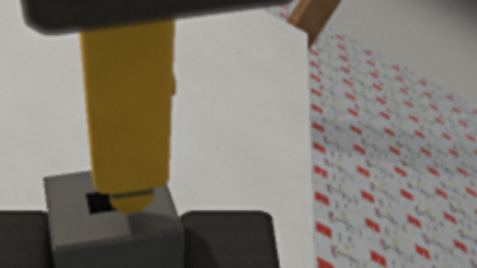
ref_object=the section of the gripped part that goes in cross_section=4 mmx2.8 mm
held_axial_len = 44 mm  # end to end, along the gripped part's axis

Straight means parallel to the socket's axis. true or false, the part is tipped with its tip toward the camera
false
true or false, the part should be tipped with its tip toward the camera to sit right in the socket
true
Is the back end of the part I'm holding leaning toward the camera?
Yes.
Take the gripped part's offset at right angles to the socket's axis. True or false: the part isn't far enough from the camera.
True
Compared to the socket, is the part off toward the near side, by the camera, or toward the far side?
Toward the near side, 2 mm.
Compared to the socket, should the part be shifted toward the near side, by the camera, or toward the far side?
Toward the far side, 2 mm.
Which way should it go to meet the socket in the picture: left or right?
Left
